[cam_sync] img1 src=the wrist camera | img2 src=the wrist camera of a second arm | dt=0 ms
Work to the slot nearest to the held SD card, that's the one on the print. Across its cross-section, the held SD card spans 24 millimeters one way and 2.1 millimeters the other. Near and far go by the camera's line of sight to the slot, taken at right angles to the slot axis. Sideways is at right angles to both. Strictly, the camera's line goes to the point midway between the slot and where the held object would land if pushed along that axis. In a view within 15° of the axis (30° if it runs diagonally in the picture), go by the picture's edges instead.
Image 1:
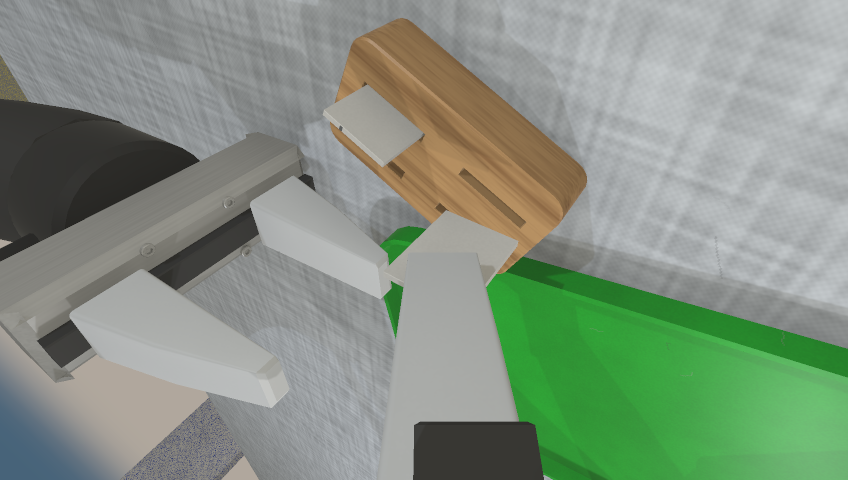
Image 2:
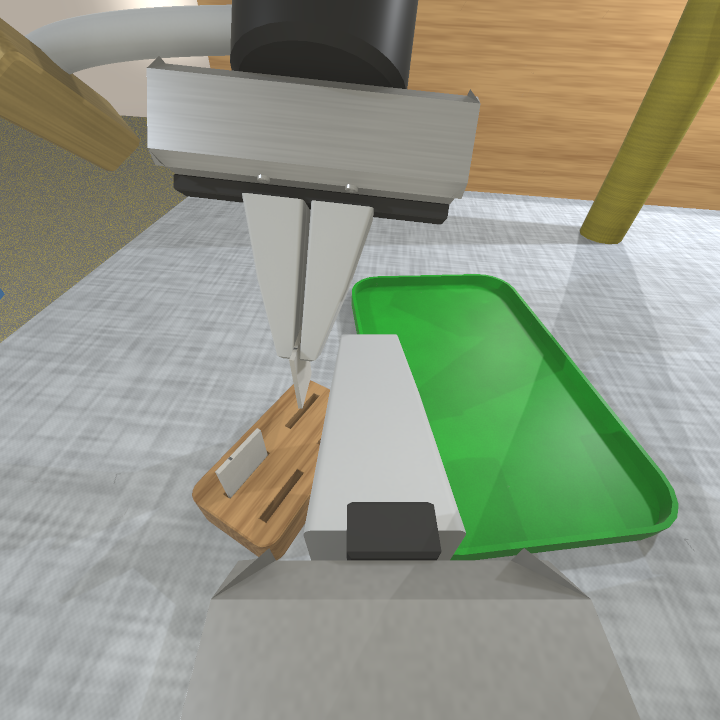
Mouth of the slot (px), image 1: (491, 198)
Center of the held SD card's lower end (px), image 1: (481, 227)
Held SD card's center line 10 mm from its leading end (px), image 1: (464, 246)
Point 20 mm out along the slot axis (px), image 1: (457, 234)
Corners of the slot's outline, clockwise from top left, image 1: (462, 167), (525, 222), (519, 228), (457, 174)
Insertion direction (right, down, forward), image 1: [0.56, -0.57, 0.61]
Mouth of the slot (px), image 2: (302, 410)
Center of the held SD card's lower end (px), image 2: (305, 390)
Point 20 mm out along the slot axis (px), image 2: (299, 384)
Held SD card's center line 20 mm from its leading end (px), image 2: (300, 361)
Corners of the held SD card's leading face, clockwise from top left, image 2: (307, 373), (311, 373), (302, 408), (298, 408)
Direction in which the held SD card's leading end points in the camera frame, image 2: [0.00, 0.72, 0.70]
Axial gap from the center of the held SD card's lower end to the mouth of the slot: 12 mm
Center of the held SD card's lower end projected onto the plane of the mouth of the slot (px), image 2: (306, 405)
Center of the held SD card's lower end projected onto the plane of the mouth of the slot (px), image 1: (500, 205)

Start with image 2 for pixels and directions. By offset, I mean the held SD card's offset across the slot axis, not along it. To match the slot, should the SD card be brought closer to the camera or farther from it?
Closer

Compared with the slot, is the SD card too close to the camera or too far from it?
Too far

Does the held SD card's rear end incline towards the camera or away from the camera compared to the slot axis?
Away

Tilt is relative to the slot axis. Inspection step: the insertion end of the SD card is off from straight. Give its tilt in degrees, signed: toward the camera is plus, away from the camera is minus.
2°

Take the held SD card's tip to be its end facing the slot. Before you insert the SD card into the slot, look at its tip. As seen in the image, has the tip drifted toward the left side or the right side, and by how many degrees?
The right side, 2 degrees

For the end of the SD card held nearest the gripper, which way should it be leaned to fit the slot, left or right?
right

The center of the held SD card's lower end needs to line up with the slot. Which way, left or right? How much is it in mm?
2 mm left

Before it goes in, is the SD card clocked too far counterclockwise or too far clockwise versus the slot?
counterclockwise

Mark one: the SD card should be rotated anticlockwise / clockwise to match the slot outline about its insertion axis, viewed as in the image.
clockwise
